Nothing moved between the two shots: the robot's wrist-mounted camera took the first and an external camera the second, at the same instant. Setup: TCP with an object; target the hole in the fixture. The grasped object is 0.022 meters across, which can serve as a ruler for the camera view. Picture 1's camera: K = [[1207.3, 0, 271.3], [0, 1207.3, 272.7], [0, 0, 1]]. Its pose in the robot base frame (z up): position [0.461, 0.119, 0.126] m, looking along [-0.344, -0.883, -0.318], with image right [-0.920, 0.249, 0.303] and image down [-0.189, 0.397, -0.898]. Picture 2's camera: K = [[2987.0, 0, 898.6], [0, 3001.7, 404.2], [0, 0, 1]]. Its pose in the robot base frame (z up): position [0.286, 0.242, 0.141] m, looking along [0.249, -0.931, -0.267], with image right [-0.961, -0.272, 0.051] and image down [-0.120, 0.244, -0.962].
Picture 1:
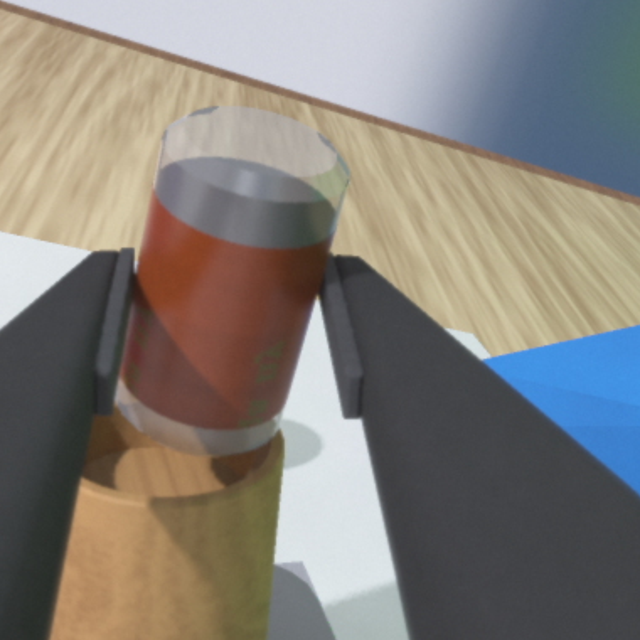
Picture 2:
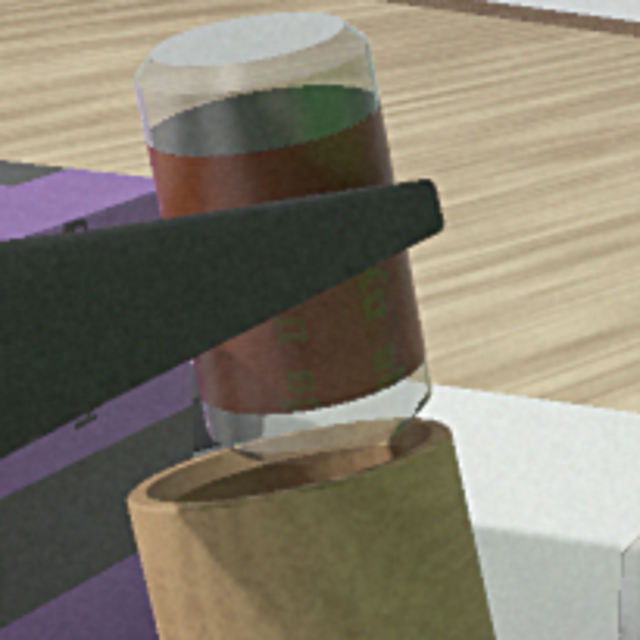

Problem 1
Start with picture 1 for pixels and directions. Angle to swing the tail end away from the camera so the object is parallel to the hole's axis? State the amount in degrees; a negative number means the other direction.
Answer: 7

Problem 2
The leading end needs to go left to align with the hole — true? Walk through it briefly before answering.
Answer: Leading end at (195, 411), hole at (161, 434)
Gap along the axis ≈ 2.9 mm
Pushed straight in, it lands at (194, 431)
Its miss has a component of 32.4 px right
Scale that way ≈ 7.71 px/mm
Offset = 32.4 / 7.71 = 4.2 mm
=> Yes

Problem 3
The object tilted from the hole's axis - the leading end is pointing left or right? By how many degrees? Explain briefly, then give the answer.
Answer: Leading end at (195, 411)
30 mm back along its center line: (243, 210)
If it were straight, that would be at (209, 193)
The difference has a component of 34.5 px right
At about 8.42 px/mm, that's 34.5 / 8.42 = 4.1 mm
Its tail end leans asin(4.1 / 30) = 8° that way, so its leading end points left
=> Left, 8°
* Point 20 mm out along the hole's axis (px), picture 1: (168, 293)
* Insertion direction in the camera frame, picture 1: [-0.08, 0.92, 0.39]
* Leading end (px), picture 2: (324, 426)
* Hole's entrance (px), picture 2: (290, 460)
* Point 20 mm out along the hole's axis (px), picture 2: (245, 262)
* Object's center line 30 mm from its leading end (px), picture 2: (266, 133)
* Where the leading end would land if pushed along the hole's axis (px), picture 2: (330, 455)

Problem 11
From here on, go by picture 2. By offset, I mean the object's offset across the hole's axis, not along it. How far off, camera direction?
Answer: 1.9 mm too close to the camera.

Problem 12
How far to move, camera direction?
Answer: 1.9 mm away from the camera.
